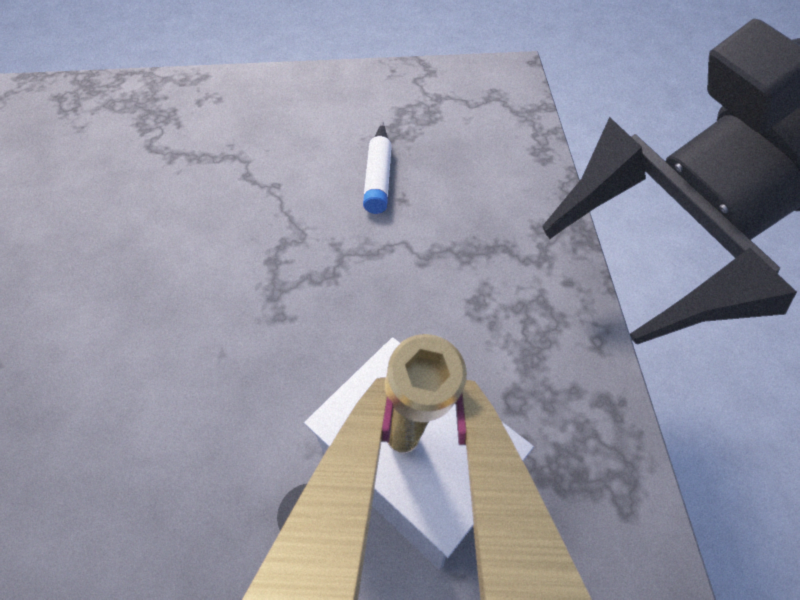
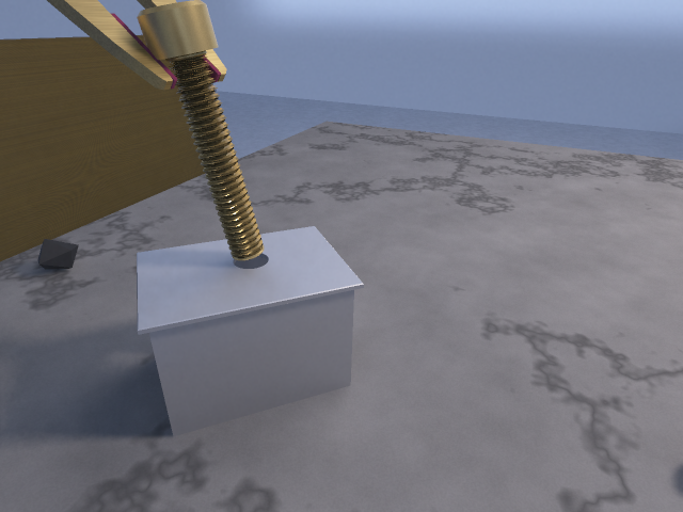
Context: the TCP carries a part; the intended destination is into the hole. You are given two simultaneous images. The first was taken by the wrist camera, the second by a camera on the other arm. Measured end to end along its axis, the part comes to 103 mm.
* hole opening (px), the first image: (403, 436)
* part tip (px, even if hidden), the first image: (402, 436)
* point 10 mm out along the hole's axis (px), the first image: (402, 428)
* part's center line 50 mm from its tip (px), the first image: (412, 410)
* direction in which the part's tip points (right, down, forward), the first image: [-0.08, 0.42, 0.90]
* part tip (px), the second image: (248, 252)
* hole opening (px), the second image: (251, 260)
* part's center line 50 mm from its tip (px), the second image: (215, 149)
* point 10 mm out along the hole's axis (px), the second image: (249, 241)
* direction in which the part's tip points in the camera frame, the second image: [0.17, 0.86, 0.48]
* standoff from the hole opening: 3.6 mm
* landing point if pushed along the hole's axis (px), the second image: (249, 259)
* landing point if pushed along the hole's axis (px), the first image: (402, 438)
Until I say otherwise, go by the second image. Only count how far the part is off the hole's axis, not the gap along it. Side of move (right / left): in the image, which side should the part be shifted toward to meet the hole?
Right
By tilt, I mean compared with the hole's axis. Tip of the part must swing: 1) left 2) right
1
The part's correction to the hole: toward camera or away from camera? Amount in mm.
Toward camera, 0.8 mm.
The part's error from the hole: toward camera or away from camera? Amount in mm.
Away from camera, 0.8 mm.
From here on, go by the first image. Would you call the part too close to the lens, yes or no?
Yes
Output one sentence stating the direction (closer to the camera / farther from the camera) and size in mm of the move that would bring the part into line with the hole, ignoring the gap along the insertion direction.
Move it 1.1 mm farther from the camera.
